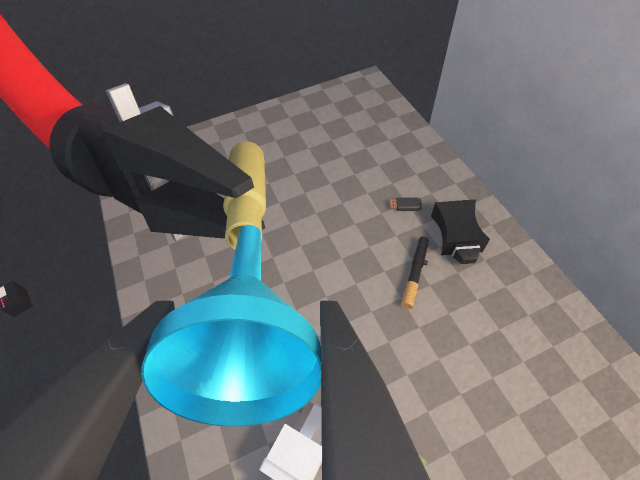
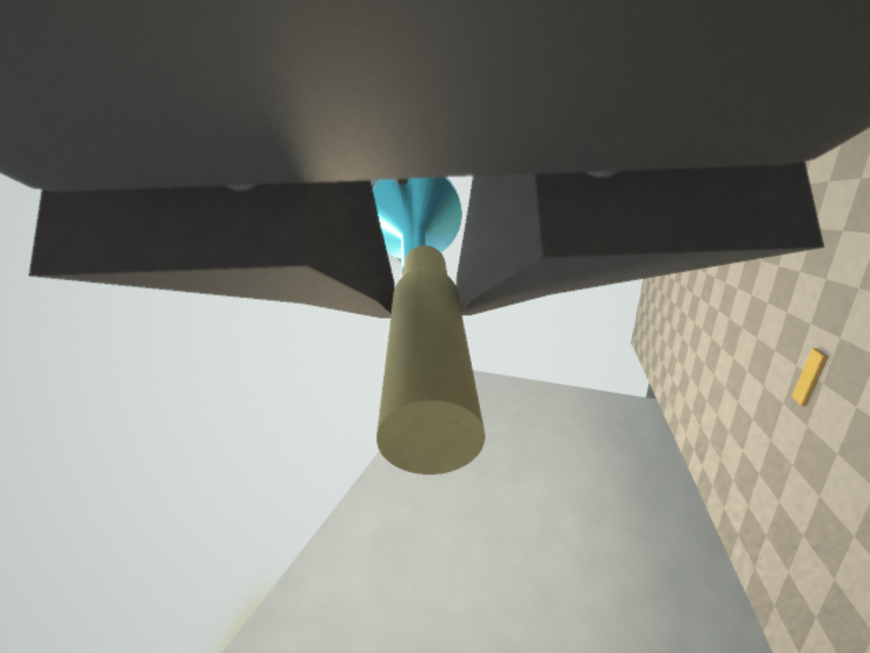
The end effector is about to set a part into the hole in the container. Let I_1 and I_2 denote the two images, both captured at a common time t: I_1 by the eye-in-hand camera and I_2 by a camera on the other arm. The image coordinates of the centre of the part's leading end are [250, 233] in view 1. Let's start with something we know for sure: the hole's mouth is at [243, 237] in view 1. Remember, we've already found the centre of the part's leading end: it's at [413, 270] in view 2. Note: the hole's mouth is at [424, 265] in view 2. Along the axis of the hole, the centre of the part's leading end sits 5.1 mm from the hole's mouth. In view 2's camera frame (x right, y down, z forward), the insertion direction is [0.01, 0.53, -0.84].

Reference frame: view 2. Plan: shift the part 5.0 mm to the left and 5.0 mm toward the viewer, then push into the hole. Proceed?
Not yet. That move goes the wrong way. Swing the part's tail end 3° away from the viewer, pivoting on its leading end. Shift the part 5.0 mm to the right and 5.0 mm toward the viewer. Then push it straight in.
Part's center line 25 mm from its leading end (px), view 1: [246, 265]
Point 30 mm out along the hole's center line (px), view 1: [242, 275]
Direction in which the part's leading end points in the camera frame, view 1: [-0.07, -0.58, 0.81]
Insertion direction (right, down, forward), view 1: [-0.12, -0.58, 0.81]
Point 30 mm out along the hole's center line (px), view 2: [423, 242]
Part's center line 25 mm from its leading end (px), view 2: [414, 249]
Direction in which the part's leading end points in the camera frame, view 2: [0.02, 0.58, -0.82]
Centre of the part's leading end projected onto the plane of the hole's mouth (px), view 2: [413, 275]
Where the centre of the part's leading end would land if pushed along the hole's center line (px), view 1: [250, 228]
